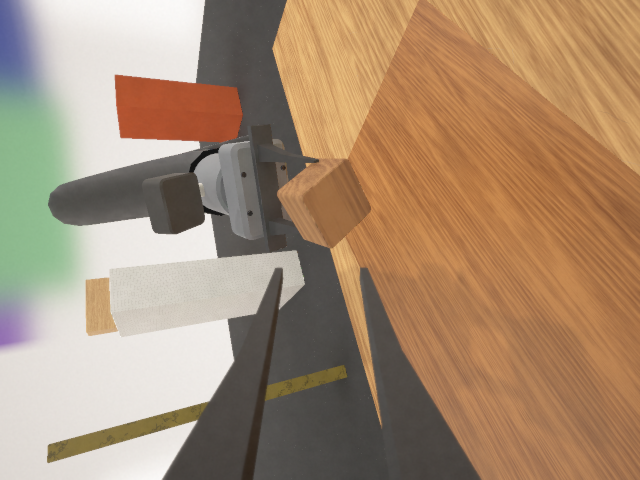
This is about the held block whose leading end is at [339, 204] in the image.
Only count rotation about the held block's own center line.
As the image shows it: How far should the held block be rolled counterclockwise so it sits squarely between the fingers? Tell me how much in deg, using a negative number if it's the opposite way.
-25
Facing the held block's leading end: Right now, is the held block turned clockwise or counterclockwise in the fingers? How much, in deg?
counterclockwise, 25°
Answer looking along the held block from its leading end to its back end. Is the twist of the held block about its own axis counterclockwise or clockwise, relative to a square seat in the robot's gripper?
counterclockwise
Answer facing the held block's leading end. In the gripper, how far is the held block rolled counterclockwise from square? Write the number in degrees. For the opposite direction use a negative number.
25
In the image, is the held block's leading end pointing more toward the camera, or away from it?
toward
